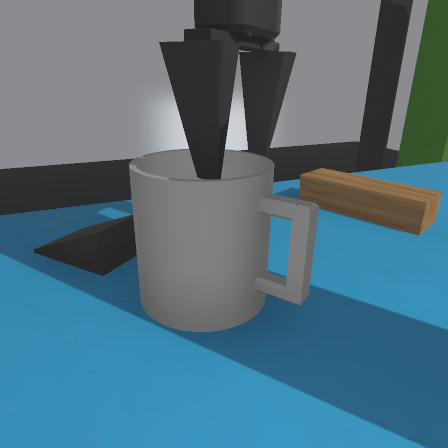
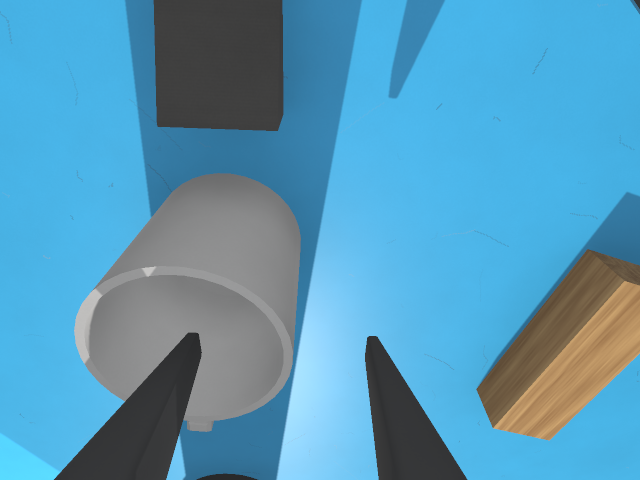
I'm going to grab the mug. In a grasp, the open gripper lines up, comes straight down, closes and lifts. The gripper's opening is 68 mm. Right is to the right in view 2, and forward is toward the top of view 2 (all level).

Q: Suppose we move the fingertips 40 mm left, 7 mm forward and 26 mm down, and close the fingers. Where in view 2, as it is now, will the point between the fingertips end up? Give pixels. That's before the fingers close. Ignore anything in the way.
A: (200, 292)

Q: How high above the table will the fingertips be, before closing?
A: 50 mm

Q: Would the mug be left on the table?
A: Yes.

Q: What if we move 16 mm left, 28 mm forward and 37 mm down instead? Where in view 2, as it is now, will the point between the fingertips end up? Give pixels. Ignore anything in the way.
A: (251, 240)

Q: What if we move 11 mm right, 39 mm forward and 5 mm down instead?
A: (309, 258)

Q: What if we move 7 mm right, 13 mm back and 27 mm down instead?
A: (302, 324)

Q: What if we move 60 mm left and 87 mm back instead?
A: (176, 466)

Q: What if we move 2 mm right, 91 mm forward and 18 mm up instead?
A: (268, 135)

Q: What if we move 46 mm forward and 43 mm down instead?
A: (285, 200)

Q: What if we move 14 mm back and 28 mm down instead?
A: (289, 324)
